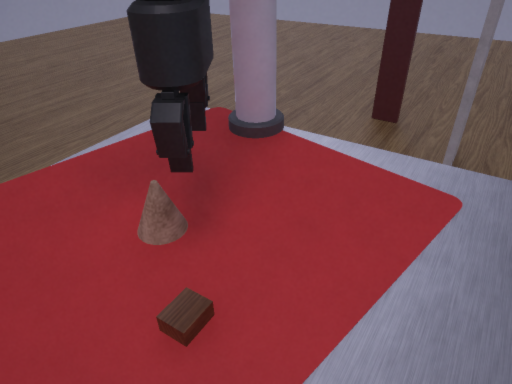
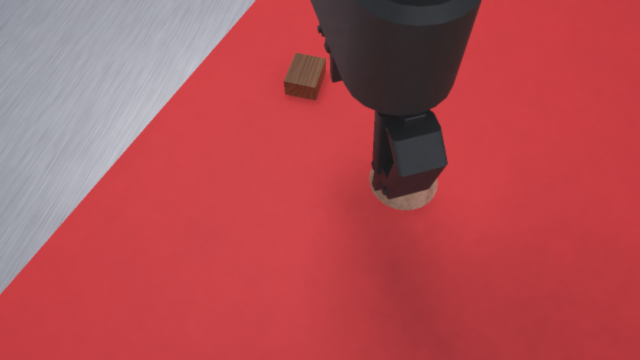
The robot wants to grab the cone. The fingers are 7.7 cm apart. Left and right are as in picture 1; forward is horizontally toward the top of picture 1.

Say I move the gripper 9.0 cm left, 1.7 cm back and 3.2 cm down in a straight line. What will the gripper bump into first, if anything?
Nothing
